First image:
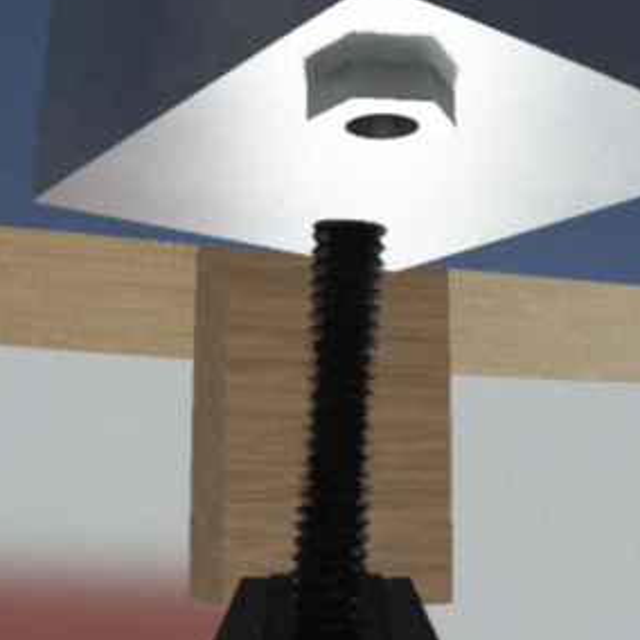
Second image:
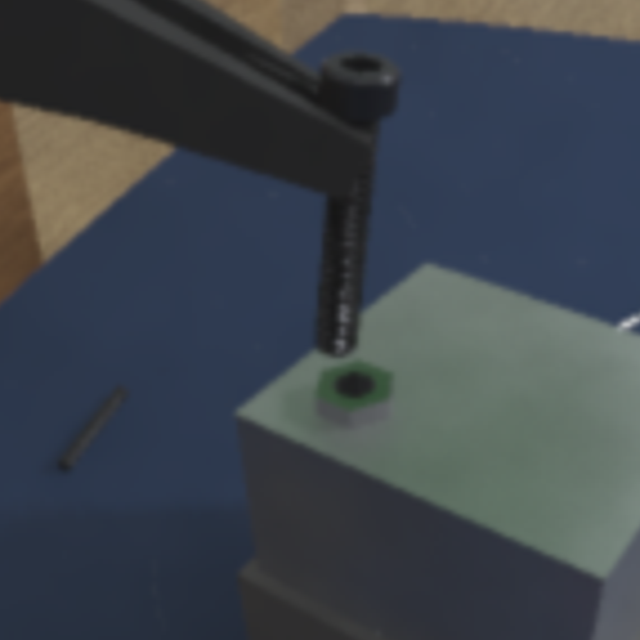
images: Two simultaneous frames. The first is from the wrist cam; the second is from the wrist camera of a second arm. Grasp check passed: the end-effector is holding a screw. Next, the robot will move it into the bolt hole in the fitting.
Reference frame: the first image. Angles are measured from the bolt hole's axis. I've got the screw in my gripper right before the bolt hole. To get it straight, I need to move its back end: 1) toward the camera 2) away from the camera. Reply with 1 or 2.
1

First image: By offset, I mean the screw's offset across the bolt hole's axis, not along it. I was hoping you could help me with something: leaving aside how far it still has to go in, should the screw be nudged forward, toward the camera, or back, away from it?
back

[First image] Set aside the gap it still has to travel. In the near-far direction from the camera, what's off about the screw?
It's too near the camera.

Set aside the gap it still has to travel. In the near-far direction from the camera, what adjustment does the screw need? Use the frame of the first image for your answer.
Move it farther from the camera.

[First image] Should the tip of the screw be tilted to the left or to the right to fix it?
The tip should be tilted to the left.

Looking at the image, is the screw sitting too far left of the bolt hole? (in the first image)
Yes

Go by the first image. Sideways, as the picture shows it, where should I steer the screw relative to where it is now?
Further right
